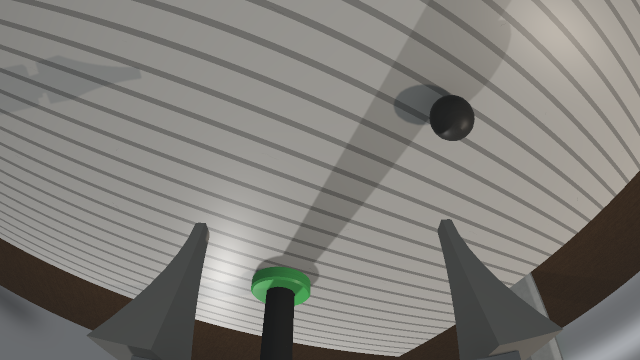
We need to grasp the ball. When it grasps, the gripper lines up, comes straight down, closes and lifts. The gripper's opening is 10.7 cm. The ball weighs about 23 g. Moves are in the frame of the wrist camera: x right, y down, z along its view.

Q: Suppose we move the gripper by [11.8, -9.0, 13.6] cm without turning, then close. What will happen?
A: It's held firmly, and lifts cleanly.

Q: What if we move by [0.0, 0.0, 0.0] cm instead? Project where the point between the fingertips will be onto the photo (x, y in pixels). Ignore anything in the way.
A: [323, 228]

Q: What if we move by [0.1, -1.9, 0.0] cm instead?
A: [326, 185]

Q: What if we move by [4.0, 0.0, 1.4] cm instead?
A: [404, 223]

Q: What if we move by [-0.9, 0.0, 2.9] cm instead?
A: [306, 220]
